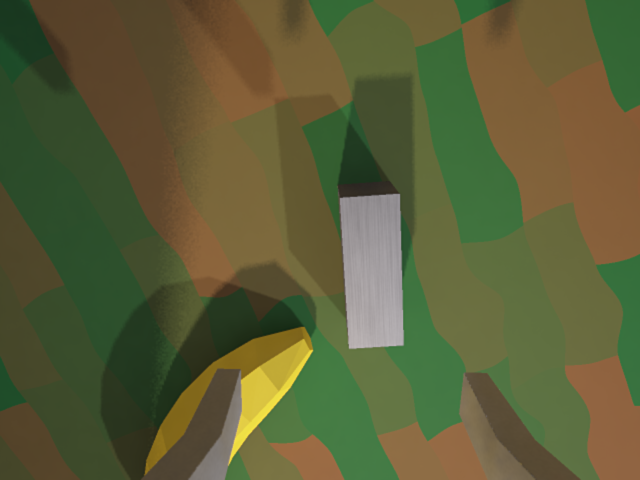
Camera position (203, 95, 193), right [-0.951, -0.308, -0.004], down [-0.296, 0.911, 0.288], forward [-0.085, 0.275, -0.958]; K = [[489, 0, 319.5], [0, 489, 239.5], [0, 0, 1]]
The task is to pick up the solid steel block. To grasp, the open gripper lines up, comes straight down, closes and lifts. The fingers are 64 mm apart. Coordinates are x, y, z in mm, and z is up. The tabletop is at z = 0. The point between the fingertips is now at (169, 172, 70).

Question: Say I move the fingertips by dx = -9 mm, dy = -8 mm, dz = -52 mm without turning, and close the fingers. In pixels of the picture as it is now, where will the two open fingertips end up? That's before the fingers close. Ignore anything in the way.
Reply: (290, 300) and (454, 303)

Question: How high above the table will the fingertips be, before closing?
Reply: 18 mm

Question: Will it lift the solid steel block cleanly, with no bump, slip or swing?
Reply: Yes

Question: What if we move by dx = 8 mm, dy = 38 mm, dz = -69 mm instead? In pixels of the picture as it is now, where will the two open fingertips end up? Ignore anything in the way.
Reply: (226, 366) and (369, 368)
